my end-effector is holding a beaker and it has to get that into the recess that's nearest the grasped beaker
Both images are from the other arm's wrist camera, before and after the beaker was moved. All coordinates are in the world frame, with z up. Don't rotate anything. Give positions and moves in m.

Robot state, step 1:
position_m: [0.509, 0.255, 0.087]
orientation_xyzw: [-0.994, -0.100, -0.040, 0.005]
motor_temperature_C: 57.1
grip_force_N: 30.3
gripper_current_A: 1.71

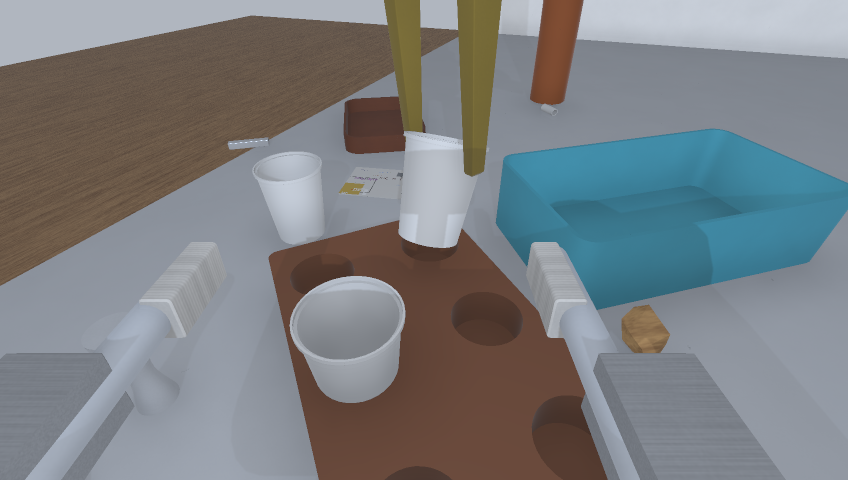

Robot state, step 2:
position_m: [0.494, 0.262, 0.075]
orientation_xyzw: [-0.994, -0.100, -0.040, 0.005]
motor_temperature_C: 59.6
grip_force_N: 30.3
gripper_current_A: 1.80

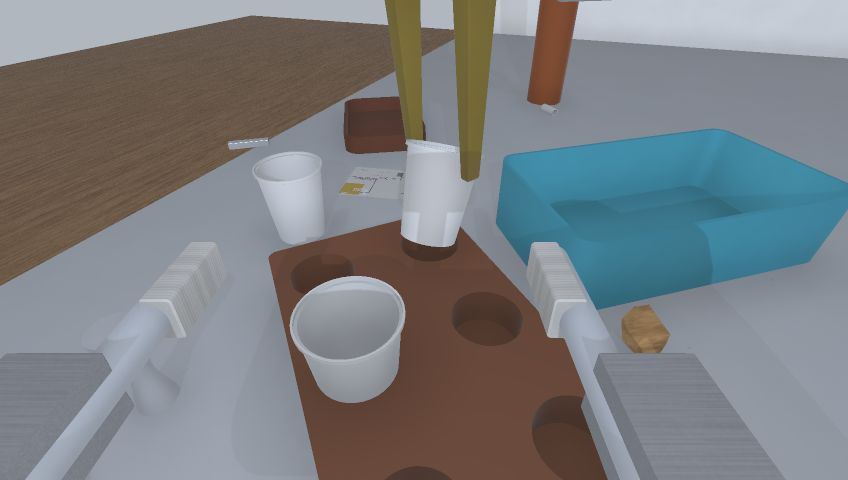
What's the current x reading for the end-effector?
0.494 m
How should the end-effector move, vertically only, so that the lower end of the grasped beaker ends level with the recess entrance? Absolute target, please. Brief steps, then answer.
Now at [0.494, 0.262, 0.075]
Move by [0.000, 0.000, -0.007]
x: 0.494 + 0.000 = 0.494
y: 0.262 + 0.000 = 0.262
z: 0.075 - 0.007 = 0.068
=> [0.494, 0.262, 0.068]
